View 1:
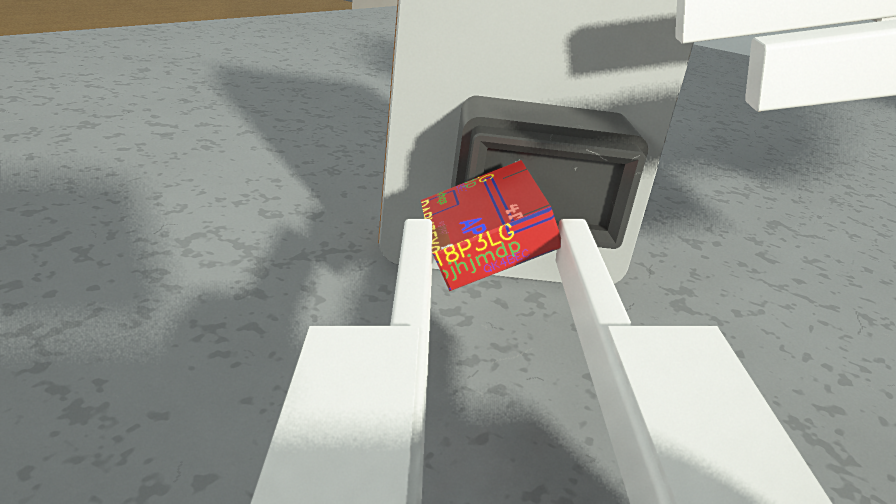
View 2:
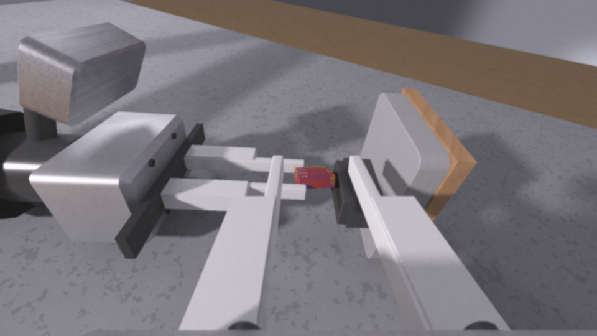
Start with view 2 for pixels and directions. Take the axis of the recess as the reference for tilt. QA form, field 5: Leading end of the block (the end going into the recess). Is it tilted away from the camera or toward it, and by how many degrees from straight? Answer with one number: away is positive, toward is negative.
5.2°

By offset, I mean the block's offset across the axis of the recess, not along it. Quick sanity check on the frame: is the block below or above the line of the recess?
Above

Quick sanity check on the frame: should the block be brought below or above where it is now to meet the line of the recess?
Below

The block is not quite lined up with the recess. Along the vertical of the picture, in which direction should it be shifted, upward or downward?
Downward

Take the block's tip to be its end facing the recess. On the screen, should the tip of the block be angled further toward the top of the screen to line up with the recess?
No

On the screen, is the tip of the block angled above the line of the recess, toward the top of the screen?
Yes

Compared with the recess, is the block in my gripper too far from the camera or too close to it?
It's too far from the camera.

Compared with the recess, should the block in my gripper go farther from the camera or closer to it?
It should go closer to the camera.

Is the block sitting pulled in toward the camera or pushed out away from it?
Pushed out away from the camera, 13.0 mm.
